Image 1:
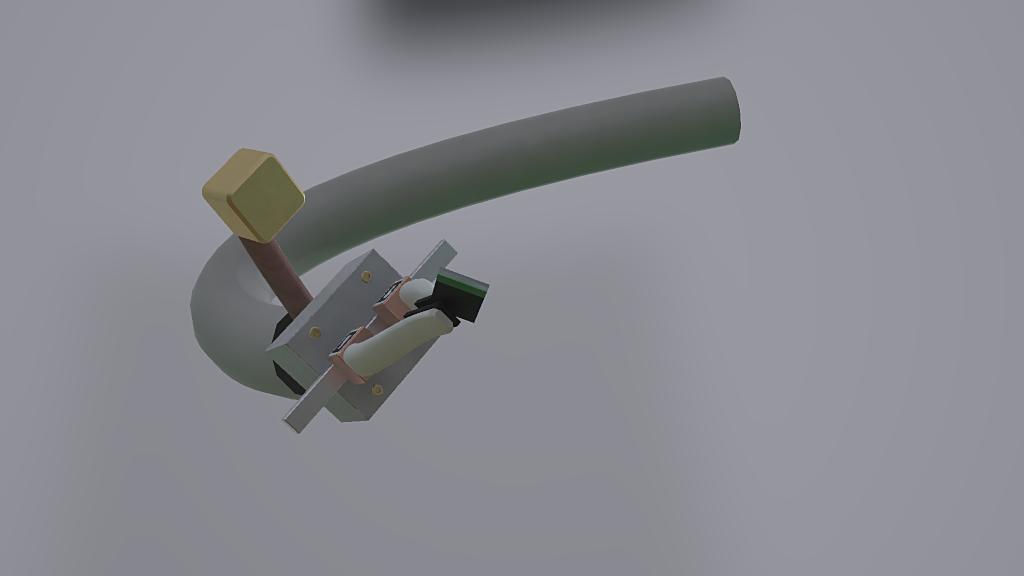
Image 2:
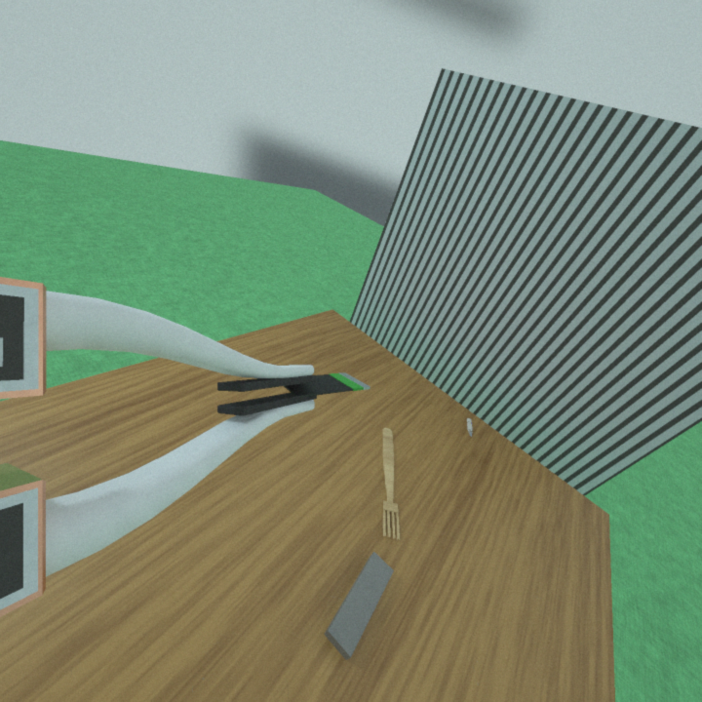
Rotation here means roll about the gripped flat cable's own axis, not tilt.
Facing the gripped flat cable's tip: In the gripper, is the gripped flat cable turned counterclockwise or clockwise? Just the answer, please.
counterclockwise

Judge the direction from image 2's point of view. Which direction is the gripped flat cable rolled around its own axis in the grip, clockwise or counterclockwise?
clockwise

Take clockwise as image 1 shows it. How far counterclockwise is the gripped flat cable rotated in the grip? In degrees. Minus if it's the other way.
19

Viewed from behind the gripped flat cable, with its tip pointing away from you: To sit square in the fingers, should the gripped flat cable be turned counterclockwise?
yes
